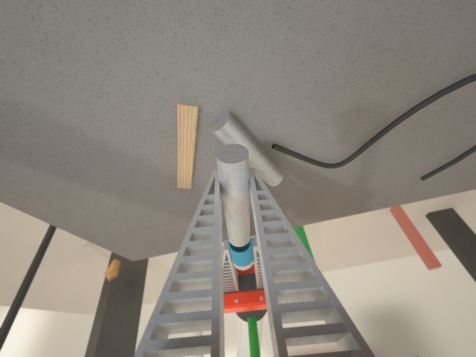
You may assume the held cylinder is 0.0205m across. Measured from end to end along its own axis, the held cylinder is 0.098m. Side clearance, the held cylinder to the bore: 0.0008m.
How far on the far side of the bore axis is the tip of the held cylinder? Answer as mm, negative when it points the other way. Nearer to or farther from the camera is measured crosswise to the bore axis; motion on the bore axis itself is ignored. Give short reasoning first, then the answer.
Tip at (239, 236), bore at (240, 242)
Gap along the axis ≈ 21.6 mm
Pushed straight in, it lands at (241, 248)
Its miss has a component of 5.9 px towards the camera
Scale that way ≈ 0.9 px/mm
Offset = 5.9 / 0.9 = 6.6 mm
So: -6.6
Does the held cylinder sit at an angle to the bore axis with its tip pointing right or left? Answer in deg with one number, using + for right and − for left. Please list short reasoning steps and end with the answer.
Tip at (239, 236)
50 mm back along its center line: (236, 202)
If it were straight, that would be at (233, 203)
The difference has a component of 3.1 px right
At about 1.29 px/mm, that's 3.1 / 1.29 = 2.4 mm
Its tail end leans asin(2.4 / 50) = 3° that way, so its tip points left
So: -3
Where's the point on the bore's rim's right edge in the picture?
(250, 240)
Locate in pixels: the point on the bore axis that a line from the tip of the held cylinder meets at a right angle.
(238, 230)
